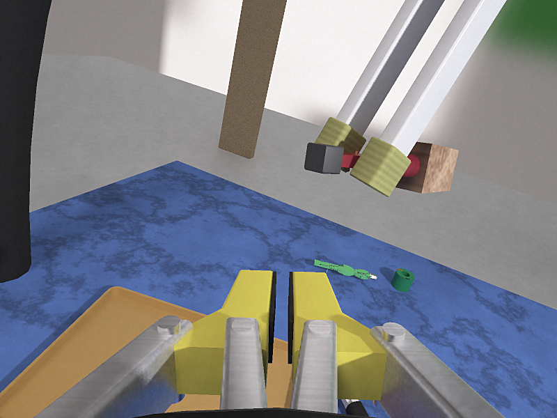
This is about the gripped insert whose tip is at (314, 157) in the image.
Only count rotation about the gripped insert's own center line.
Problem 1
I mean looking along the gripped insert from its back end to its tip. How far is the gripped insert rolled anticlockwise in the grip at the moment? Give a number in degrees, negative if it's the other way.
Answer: -15
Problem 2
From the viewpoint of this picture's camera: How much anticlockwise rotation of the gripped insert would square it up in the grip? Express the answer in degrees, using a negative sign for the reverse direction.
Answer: -15
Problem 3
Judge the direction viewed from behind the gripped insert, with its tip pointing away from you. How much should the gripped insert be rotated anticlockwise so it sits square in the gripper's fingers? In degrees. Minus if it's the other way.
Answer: 15
